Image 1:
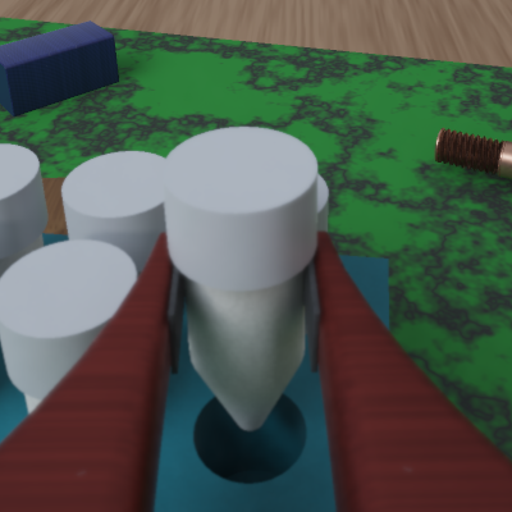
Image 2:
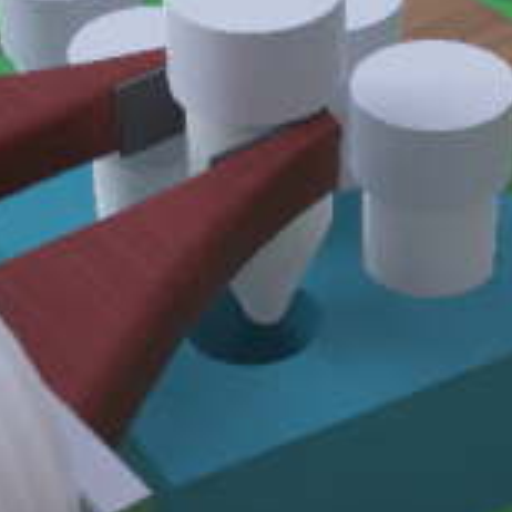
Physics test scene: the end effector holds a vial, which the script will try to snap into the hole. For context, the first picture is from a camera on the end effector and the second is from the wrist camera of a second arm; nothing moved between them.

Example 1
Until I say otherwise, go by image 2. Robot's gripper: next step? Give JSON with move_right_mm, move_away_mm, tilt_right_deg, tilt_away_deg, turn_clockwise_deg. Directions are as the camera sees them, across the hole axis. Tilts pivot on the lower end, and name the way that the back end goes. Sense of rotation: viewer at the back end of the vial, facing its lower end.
{"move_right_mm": -1.9, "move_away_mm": -1.3, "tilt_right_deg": 0, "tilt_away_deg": 0, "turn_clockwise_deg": 0}
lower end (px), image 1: x=250, y=419
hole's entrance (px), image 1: x=249, y=430
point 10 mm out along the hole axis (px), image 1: x=248, y=388
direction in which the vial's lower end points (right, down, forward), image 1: [0.03, 0.91, 0.42]
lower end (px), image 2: x=265, y=313
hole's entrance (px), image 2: x=252, y=320
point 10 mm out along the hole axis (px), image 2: x=249, y=263
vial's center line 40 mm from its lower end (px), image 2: x=256, y=68
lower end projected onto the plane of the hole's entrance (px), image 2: x=265, y=313
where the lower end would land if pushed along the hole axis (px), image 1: x=250, y=419
